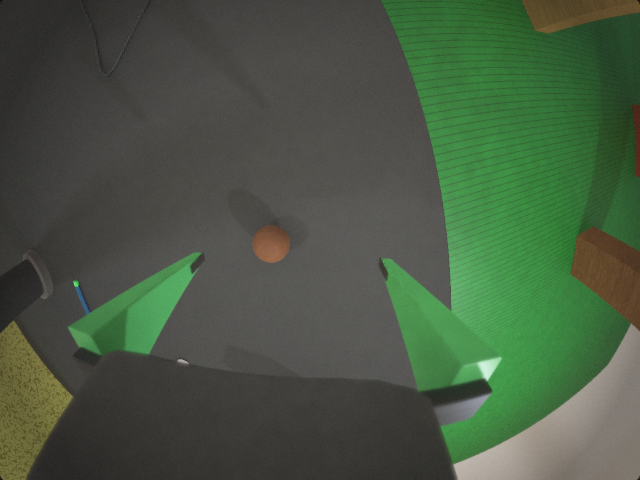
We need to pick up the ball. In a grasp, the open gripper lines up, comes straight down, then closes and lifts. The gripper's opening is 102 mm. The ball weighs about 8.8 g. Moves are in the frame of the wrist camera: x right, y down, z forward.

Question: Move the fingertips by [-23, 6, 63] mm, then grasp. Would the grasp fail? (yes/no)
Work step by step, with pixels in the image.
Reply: Open fingertips: [213, 258] and [332, 262]
Their height above the table: 19 mm
Way in: clear.
The fingers overlap it by 7 mm from their tips.
They meet a corner or a slope.
That's too steep for friction to hold.
Answer: yes
